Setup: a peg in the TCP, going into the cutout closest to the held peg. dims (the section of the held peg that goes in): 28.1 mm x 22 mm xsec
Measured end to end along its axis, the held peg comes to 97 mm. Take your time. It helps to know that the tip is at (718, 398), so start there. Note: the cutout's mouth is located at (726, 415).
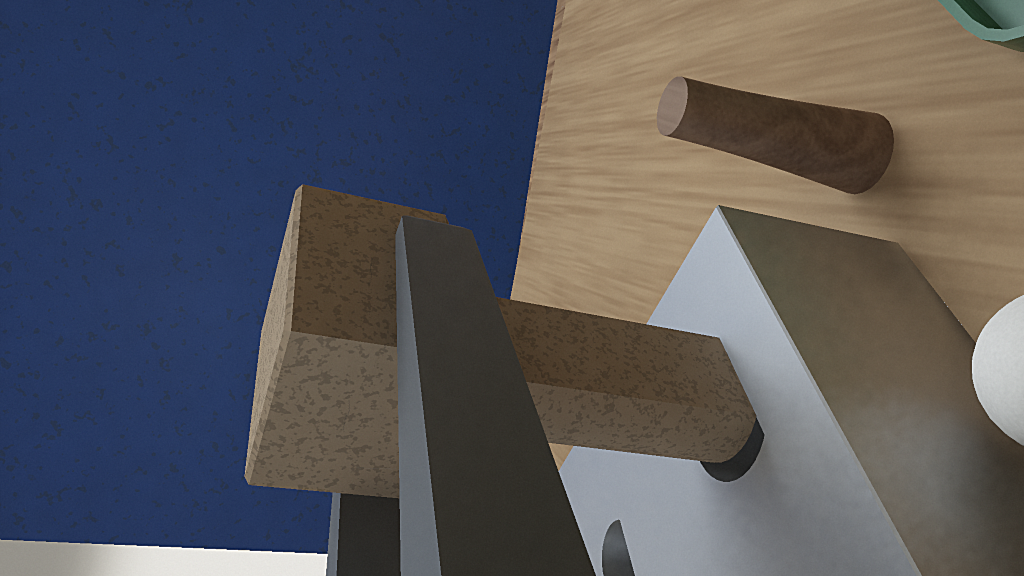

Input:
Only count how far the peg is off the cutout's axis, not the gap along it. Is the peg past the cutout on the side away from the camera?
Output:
Yes
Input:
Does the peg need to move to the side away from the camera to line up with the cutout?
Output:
No
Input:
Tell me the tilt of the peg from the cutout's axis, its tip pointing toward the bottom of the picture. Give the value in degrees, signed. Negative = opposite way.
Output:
1
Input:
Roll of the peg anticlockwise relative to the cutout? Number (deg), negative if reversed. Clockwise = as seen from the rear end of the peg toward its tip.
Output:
1
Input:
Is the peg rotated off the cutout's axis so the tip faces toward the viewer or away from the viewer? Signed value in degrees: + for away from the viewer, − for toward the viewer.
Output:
1
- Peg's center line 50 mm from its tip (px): (510, 367)
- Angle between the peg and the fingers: 90°
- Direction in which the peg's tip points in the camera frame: [0.93, 0.17, 0.34]
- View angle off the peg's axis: 55°
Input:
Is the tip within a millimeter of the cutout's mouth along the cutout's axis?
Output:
Yes
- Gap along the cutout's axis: 0.4 mm
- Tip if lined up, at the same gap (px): (724, 415)
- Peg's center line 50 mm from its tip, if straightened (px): (507, 372)
